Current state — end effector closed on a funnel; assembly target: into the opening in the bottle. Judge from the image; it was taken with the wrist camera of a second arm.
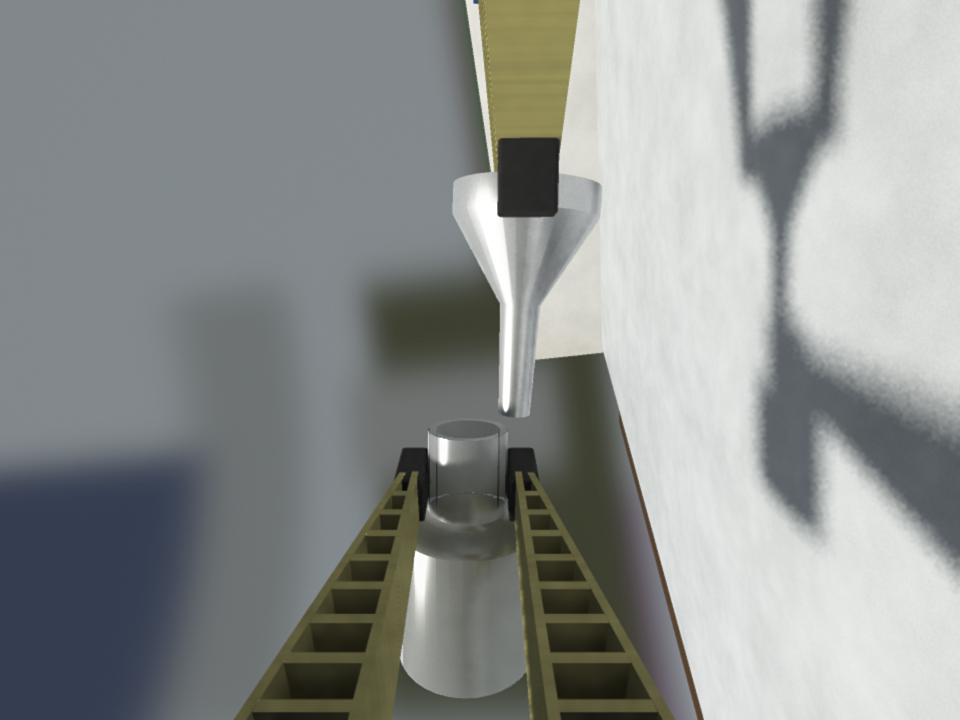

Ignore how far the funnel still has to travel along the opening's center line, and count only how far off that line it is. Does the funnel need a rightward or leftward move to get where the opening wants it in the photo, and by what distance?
Leftward, 17.2 mm
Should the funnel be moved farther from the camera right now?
No
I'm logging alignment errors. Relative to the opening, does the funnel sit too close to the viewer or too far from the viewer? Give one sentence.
It sits too far from the viewer.
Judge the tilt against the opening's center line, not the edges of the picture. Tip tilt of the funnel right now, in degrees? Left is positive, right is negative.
+2.1°
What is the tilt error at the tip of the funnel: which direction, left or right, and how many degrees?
Left, 2.1°
